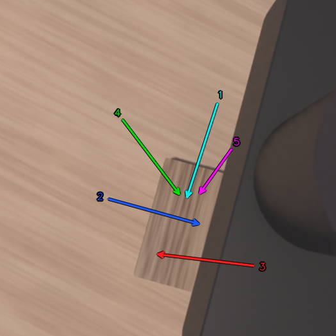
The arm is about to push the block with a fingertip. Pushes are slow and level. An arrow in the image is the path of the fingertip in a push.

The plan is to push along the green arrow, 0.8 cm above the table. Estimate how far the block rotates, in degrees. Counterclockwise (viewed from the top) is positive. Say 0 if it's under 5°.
-19
